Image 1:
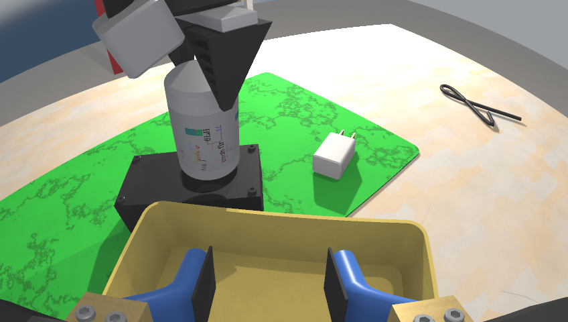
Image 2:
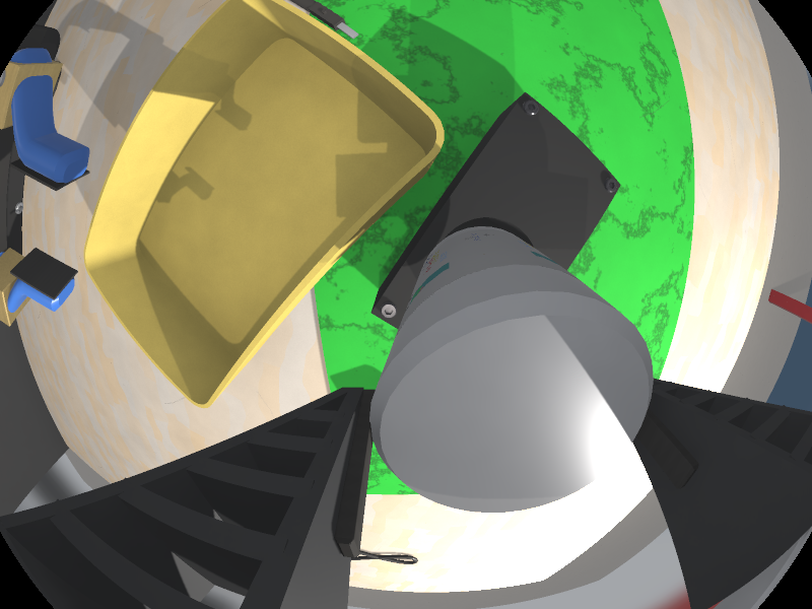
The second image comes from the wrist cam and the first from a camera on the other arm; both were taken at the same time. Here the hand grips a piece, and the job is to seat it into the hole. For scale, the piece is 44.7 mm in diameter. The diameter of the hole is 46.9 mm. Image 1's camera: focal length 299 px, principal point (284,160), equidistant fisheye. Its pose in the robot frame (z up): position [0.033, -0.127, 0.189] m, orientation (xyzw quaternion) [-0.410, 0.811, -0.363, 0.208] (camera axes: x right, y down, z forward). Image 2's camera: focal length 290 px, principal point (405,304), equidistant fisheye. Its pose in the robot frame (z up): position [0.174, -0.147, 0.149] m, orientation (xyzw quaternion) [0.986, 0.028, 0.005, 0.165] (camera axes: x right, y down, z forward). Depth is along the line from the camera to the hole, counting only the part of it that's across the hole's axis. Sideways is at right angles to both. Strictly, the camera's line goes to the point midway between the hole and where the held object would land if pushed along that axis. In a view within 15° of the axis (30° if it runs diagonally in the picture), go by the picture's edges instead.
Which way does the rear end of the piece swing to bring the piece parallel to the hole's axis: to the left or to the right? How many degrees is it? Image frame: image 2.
8 deg right

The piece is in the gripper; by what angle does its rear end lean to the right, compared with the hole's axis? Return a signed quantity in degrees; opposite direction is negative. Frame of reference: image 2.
-8
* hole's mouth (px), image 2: (487,274)
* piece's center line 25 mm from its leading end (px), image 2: (490,317)
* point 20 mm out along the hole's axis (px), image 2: (502,288)

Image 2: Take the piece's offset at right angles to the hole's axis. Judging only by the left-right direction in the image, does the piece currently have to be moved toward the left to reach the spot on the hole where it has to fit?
No
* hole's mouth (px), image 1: (208,171)
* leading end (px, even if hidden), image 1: (209,158)
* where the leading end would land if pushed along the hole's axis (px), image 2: (471,277)

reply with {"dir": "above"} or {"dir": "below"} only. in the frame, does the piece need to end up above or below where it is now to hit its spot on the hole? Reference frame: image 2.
{"dir": "above"}

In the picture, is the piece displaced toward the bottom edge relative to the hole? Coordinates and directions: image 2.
Yes
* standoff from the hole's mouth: 16.1 mm
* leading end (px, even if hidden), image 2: (481,288)
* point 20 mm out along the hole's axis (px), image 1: (202,151)
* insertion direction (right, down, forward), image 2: [0.00, -0.33, 0.95]
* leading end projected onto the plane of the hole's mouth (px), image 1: (213,174)
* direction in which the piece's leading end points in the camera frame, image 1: [-0.09, 0.70, 0.71]

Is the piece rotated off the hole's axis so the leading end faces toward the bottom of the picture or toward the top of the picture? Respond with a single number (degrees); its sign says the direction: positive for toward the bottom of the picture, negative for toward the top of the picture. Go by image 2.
-2

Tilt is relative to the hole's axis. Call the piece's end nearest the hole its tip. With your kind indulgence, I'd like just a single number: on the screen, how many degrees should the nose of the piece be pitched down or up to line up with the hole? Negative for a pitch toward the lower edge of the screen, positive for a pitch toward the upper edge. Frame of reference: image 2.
-2°

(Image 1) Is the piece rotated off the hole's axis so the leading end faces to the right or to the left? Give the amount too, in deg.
5 deg left

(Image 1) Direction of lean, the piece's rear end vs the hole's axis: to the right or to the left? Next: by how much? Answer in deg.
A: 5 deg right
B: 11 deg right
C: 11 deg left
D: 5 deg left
A
